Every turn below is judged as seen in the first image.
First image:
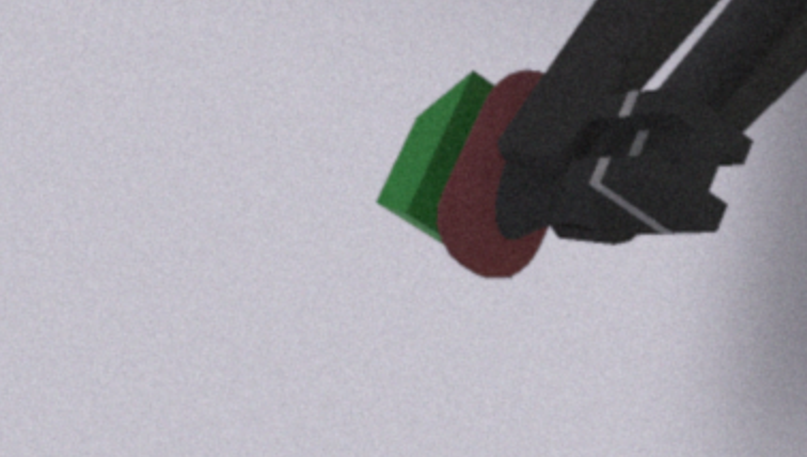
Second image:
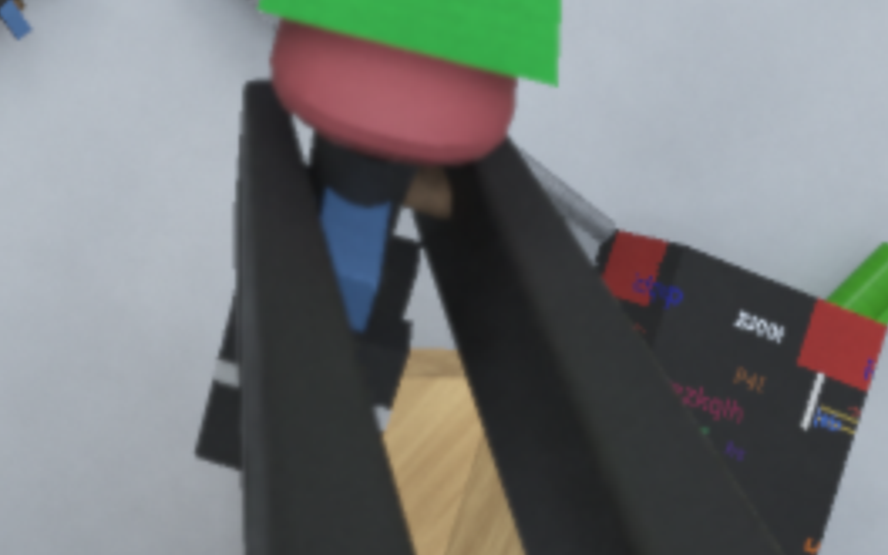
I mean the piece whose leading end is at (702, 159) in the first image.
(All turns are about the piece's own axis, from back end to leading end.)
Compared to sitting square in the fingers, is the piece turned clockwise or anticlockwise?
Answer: Anticlockwise
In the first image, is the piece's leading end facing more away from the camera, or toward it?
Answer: Toward
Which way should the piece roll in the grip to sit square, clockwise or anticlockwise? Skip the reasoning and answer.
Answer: Clockwise
